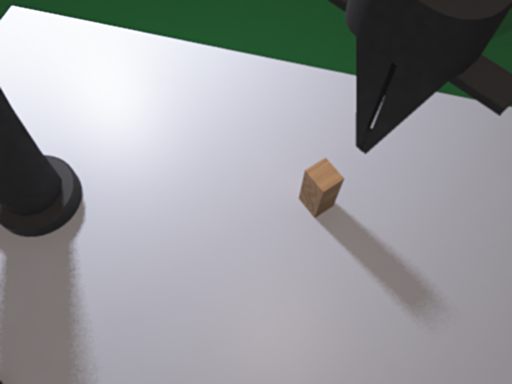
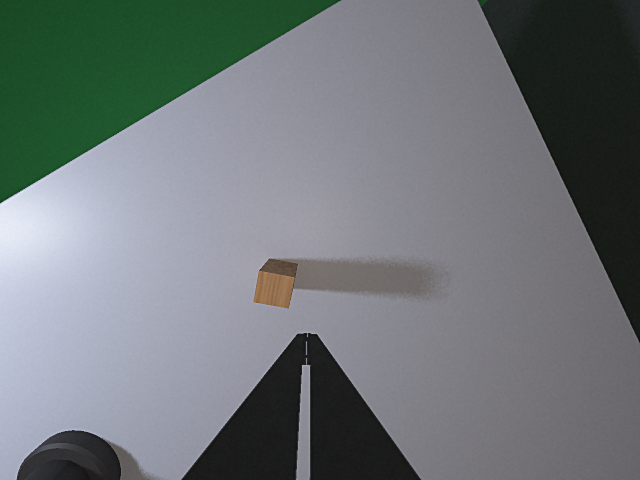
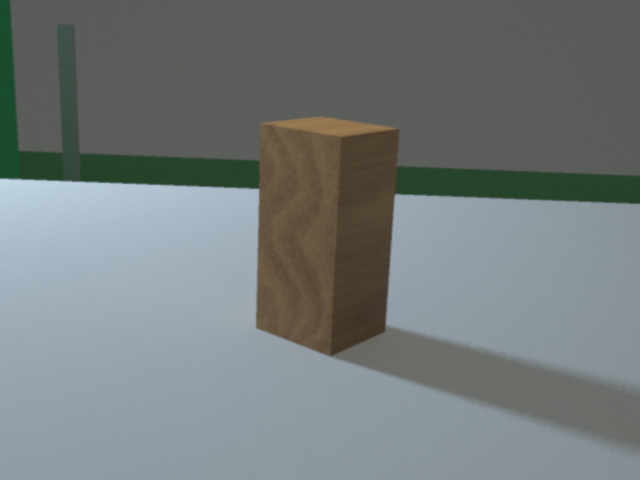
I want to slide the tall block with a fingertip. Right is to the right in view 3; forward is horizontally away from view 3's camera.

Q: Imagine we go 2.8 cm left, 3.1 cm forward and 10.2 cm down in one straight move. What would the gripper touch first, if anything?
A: The tall block
